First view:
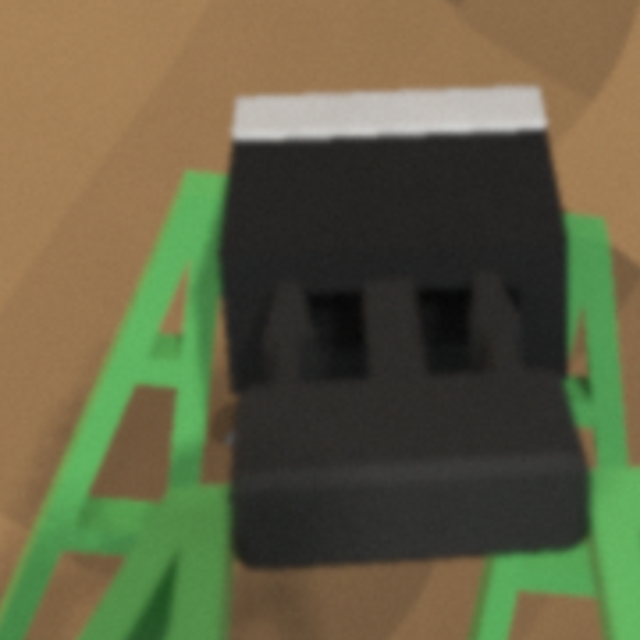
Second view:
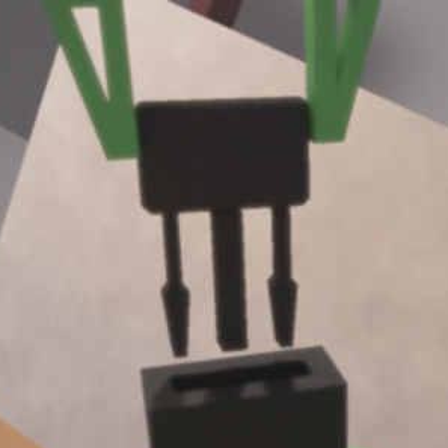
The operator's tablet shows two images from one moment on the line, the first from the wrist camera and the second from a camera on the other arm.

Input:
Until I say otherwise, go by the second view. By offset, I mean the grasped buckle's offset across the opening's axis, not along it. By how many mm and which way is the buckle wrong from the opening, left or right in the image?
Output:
1.2 mm left
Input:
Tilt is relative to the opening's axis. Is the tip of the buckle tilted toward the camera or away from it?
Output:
toward
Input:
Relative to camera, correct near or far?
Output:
Near
